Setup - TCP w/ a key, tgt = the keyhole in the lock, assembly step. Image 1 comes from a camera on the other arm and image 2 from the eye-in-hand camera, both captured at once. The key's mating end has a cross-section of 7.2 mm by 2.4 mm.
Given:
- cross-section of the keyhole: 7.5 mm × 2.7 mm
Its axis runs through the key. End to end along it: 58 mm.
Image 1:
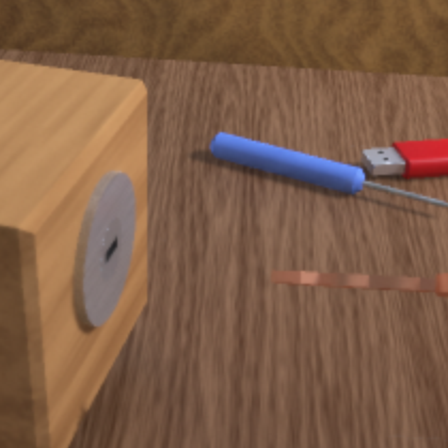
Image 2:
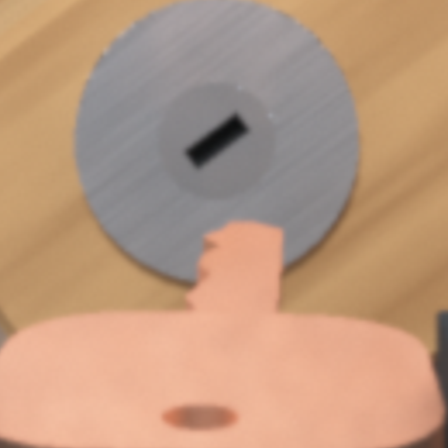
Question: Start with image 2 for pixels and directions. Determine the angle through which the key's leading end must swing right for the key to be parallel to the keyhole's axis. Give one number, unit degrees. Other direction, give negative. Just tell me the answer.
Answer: -4
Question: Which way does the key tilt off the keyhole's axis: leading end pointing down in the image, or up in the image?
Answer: down
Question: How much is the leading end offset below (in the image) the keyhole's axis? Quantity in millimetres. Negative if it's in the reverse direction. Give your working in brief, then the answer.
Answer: Leading end at (242, 236), keyhole at (216, 141)
Gap along the axis ≈ 33.5 mm
Pushed straight in, it lands at (231, 139)
Its miss has a component of 1.8 px up in the image
Scale that way ≈ 8.9 px/mm
Offset = 1.8 / 8.9 = 0.2 mm
So: -0.2
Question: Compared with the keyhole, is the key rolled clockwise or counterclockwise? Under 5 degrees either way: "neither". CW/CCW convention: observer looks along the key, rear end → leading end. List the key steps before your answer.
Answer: Across its leading end, its midline runs from (229, 236) to (254, 236)
Matched to the keyhole, that would run from (232, 243) to (251, 228)
So it's rolled about 37° clockwise
So: clockwise
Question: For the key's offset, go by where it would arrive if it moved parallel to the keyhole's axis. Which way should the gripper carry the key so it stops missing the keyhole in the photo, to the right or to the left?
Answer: It should carry it to the left.
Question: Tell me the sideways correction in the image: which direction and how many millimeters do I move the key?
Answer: Left, 1.7 mm
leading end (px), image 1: (272, 276)
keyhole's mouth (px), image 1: (111, 249)
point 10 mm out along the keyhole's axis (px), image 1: (158, 257)
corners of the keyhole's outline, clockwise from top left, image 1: (117, 234), (117, 245), (105, 264), (105, 253)
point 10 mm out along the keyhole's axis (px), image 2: (218, 165)
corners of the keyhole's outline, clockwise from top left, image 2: (182, 151), (236, 111), (250, 130), (197, 170)
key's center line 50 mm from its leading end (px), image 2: (203, 433)
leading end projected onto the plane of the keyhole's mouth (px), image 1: (113, 249)
